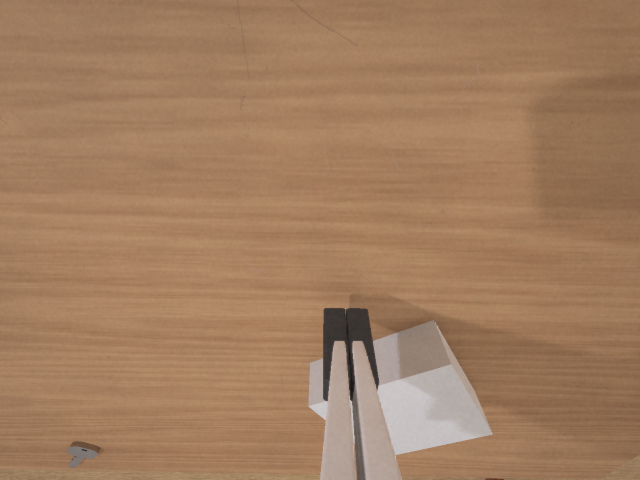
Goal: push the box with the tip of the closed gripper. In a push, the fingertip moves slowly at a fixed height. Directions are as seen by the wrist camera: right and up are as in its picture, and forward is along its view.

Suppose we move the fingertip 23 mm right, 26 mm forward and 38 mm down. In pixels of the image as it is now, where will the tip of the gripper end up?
(387, 381)

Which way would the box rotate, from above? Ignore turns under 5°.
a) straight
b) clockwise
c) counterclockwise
a
